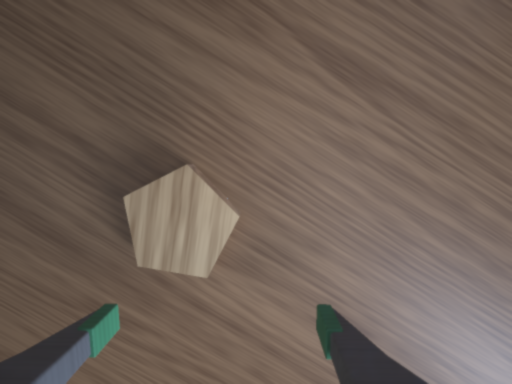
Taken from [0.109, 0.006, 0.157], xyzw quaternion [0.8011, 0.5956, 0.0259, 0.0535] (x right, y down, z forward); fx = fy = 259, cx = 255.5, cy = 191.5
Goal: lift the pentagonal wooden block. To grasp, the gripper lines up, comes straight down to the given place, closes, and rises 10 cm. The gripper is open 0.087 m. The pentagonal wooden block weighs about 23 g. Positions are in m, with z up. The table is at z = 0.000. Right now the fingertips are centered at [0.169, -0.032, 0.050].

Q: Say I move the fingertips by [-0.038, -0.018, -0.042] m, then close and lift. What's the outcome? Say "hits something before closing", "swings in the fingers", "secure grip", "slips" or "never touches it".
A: secure grip
